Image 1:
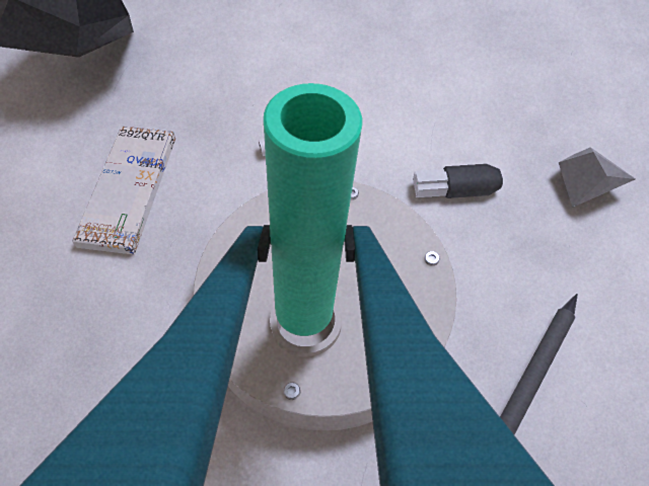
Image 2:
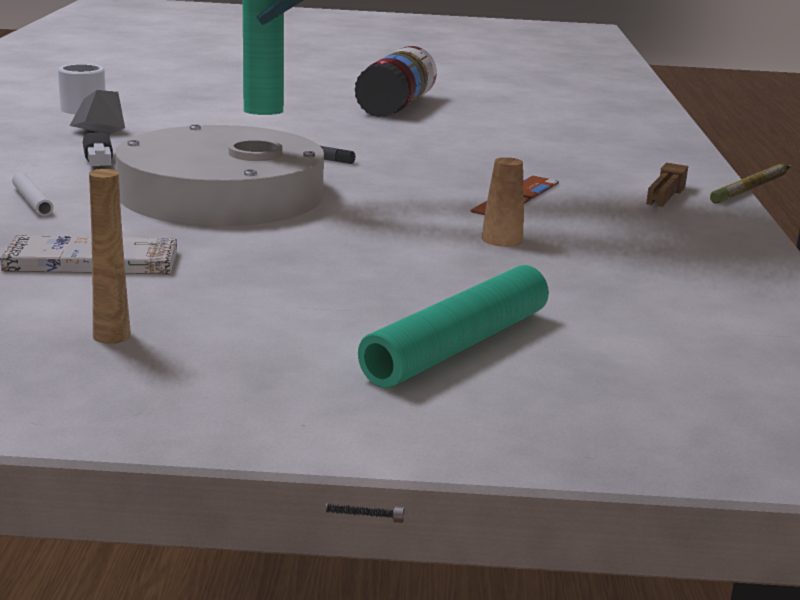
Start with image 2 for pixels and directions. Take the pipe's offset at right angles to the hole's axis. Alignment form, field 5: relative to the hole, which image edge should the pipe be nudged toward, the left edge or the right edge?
Left edge
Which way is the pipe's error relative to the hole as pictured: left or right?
Right
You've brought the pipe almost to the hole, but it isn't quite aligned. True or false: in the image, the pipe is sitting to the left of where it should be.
False
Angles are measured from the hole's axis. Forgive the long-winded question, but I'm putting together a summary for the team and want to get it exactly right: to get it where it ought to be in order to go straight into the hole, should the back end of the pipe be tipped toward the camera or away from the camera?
Toward
